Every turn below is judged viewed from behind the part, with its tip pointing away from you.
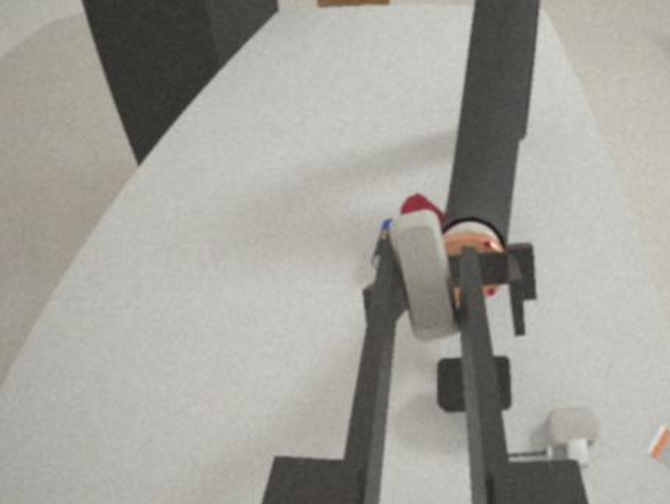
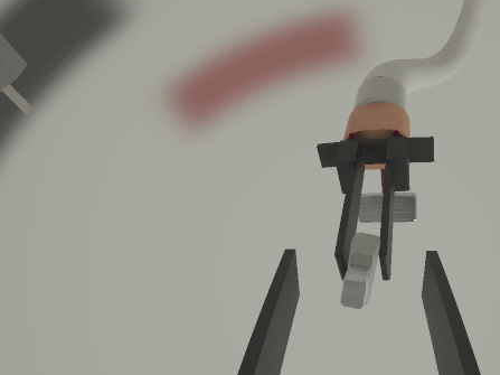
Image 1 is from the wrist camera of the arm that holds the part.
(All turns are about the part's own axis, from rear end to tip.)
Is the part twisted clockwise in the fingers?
no
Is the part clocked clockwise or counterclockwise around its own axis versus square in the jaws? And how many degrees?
counterclockwise, 13.4 deg
